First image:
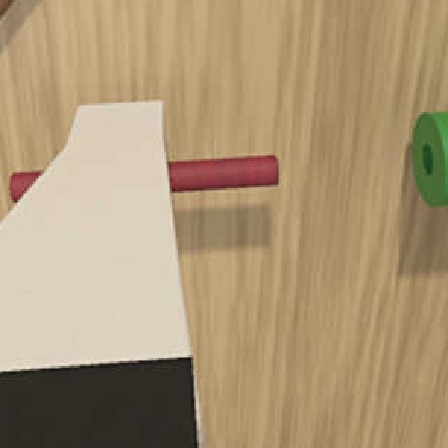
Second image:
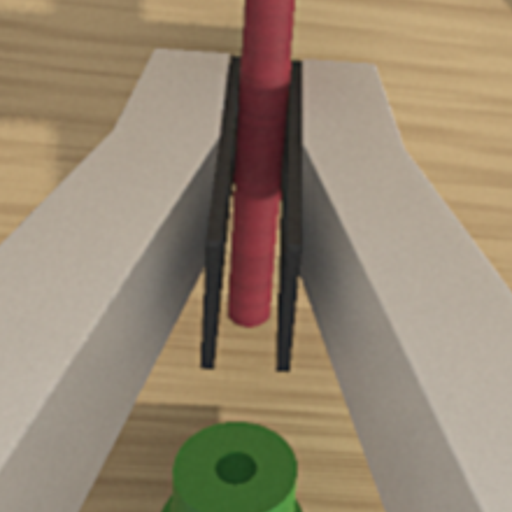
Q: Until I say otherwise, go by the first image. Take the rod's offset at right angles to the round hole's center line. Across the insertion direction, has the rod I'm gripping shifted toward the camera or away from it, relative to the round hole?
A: It has shifted toward the camera.

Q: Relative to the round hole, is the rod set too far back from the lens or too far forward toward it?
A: Too far forward toward the lens, 0.6 mm.
